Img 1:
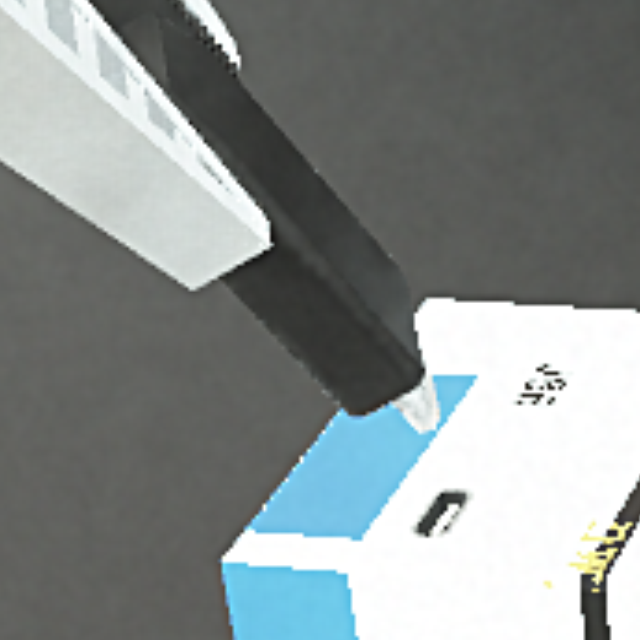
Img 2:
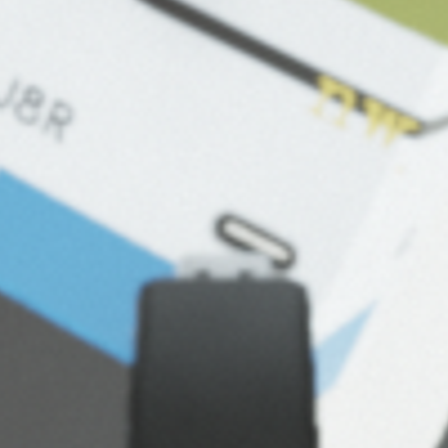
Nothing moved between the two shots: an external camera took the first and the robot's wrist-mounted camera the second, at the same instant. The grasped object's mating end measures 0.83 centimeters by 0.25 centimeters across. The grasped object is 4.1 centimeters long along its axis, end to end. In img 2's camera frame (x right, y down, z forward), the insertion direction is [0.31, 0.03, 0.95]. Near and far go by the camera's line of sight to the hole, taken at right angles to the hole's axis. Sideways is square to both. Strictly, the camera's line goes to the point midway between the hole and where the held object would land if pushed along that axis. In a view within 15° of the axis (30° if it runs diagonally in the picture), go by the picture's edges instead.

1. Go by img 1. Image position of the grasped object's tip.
[424, 397]

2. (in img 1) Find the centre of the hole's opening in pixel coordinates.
[442, 513]

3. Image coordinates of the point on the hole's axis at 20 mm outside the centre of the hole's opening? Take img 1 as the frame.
[414, 298]

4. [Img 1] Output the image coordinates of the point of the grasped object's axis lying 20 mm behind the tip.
[290, 248]

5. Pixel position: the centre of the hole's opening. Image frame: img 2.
[254, 242]

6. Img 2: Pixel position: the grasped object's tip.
[224, 262]

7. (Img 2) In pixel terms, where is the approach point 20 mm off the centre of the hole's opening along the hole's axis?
[184, 272]

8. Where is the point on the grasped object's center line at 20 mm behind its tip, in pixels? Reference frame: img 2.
[224, 411]

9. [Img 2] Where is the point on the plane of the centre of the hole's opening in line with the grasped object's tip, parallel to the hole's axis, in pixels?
[261, 245]

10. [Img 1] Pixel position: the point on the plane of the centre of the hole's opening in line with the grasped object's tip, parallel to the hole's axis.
[439, 517]

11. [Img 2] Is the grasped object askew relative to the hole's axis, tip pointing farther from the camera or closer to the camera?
Farther

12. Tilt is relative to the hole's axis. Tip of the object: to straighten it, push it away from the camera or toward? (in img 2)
Toward

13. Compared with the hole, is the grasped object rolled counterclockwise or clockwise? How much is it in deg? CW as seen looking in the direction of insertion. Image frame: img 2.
Counterclockwise, 21.1°

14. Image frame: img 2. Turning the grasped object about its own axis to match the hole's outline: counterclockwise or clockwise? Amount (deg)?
Clockwise, 21.1°

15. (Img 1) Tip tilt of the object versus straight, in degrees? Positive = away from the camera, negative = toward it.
+19.5°

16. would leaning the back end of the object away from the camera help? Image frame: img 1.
yes
